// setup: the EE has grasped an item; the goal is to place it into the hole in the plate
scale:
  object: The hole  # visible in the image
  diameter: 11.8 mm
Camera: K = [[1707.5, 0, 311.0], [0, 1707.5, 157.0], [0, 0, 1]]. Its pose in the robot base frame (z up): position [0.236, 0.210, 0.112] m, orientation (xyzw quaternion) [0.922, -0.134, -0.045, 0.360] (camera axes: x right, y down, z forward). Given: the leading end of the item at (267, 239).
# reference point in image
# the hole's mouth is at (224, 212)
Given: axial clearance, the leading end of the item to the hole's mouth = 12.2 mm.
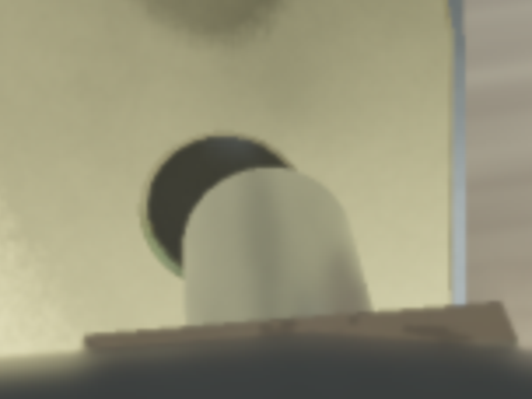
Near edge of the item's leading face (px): (273, 181)
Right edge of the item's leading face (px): (328, 243)
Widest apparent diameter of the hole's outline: 157 px
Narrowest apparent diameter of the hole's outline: 145 px
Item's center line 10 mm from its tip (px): (275, 298)
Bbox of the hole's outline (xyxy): [146, 138, 302, 283]
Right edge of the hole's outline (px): (302, 219)
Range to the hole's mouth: 12.9 cm
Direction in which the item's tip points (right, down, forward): [-0.08, -0.33, 0.94]
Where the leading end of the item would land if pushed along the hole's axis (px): (271, 176)
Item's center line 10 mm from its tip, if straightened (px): (263, 300)
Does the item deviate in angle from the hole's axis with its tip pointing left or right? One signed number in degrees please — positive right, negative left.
-4
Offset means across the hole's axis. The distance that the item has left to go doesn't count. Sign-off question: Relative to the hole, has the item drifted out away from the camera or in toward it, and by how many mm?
In toward the camera, 3.2 mm
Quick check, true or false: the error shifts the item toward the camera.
True
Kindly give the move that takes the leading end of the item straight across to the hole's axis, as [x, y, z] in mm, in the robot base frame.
[-4.2, -1.6, 1.1]
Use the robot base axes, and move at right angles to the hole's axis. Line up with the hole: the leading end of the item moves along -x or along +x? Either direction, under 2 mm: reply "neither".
-x
